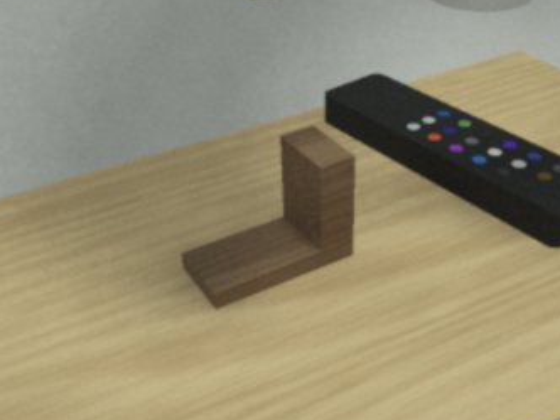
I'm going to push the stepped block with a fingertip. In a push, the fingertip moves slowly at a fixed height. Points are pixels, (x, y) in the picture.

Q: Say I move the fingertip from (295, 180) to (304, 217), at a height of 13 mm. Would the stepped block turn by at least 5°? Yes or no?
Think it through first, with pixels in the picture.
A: In the picture, it goes mostly down.
The center of mass is at (294, 218). Projected to the push's height, it's at (294, 228).
The push's line passes right of the center of mass.
Pushing down, right of the center of mass, turns it clockwise.
Answer: Yes
